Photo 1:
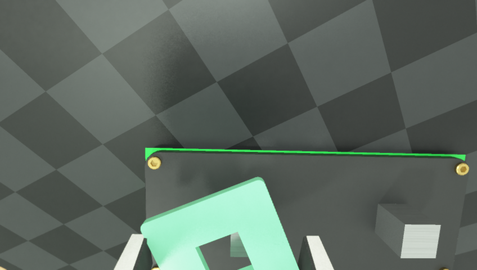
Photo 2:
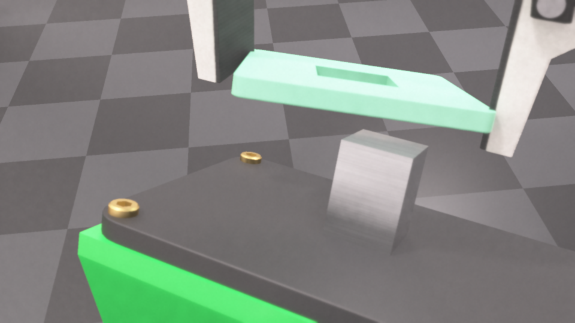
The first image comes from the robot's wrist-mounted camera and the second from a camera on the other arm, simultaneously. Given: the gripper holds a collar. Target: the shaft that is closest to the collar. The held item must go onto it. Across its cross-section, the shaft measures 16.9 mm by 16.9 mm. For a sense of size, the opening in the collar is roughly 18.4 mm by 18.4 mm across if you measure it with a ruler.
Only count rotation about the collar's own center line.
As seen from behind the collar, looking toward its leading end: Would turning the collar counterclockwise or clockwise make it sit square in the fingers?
Clockwise
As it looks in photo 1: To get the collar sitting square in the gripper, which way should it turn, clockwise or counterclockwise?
Clockwise
